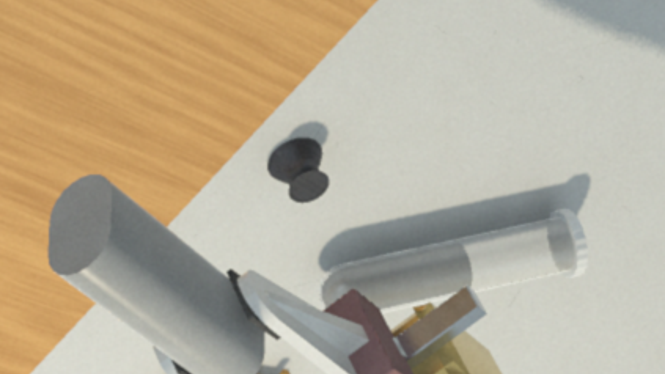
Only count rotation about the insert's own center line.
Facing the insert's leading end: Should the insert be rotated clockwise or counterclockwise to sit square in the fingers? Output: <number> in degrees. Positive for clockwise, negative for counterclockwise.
-18
